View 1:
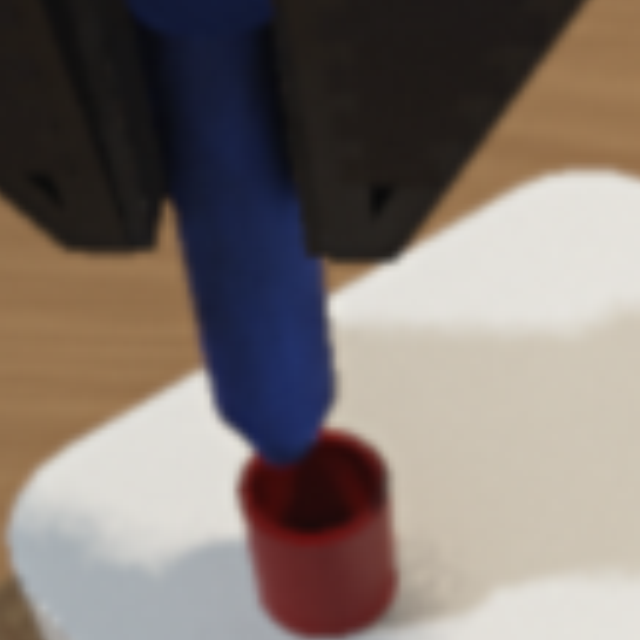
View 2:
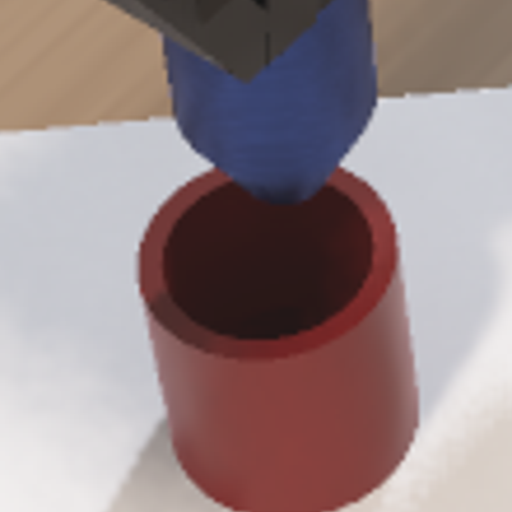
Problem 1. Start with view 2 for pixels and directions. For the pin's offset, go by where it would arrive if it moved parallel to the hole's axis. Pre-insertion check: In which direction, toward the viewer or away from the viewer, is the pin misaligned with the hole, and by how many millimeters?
Away from the viewer, 1.3 mm
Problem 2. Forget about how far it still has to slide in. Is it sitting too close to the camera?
No
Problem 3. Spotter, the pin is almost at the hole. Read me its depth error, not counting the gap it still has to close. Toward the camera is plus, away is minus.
-1.3 mm
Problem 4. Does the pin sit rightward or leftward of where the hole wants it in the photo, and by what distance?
Rightward, 1.5 mm
